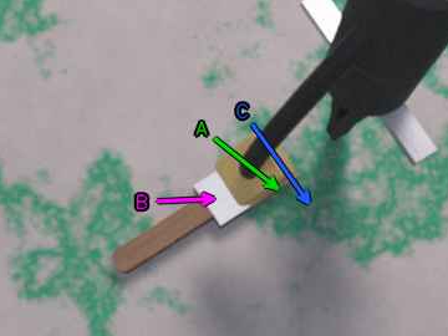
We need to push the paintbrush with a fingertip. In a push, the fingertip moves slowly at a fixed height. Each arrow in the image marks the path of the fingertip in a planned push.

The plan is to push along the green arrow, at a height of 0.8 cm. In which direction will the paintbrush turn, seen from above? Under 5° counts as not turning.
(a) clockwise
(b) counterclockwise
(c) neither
a

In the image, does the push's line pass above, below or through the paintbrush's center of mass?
Above it

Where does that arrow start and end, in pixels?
From [215, 139] to [276, 187]
